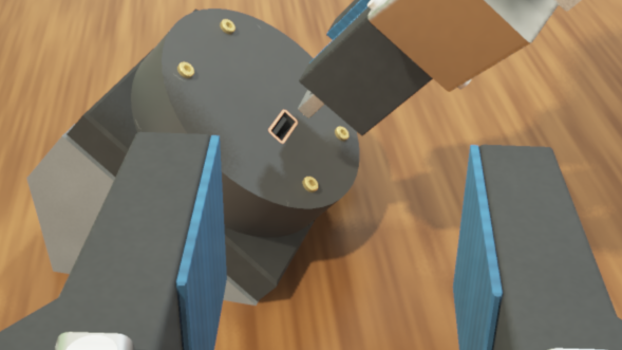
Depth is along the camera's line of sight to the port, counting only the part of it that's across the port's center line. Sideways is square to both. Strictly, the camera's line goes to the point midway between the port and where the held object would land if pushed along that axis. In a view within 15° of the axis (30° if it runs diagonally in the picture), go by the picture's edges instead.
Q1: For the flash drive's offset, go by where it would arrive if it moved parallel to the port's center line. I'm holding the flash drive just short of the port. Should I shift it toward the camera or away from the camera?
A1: I should shift it away from the camera.
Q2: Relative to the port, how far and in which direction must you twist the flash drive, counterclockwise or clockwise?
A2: Twist it 4.0° clockwise.
